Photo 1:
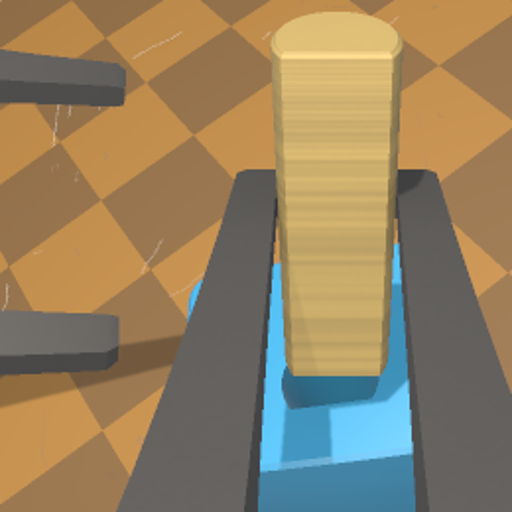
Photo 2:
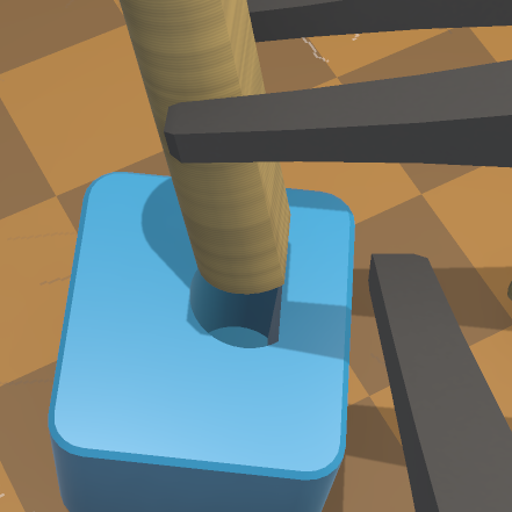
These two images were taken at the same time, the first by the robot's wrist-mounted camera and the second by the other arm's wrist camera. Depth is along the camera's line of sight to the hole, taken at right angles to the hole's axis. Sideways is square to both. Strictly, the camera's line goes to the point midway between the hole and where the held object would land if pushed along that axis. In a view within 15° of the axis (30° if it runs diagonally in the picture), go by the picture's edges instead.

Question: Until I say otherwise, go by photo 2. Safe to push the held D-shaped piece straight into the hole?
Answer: Not yet. Swing the held D-shaped piece's back end 16° right and 13° to the near side, pivoting on its tip. Move the held D-shaped piece 3.1 mm to the near side. Then slide it straight in.
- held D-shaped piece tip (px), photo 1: (336,356)
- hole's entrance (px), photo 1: (329,378)
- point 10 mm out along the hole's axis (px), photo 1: (315,352)
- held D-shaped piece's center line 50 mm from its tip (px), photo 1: (336,102)
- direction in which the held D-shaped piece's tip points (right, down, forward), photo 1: [0.00, 0.80, 0.60]
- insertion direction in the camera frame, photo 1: [0.23, 0.59, 0.77]
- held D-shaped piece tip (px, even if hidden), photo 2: (254,253)
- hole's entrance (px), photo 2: (247,295)
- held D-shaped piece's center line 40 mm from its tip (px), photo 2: (201,34)
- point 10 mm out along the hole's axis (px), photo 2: (252,263)
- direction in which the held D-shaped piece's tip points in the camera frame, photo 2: [0.22, 0.66, 0.72]
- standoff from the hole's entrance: 7.8 mm
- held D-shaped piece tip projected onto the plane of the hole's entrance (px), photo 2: (250,278)
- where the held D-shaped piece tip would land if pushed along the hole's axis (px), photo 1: (346,377)
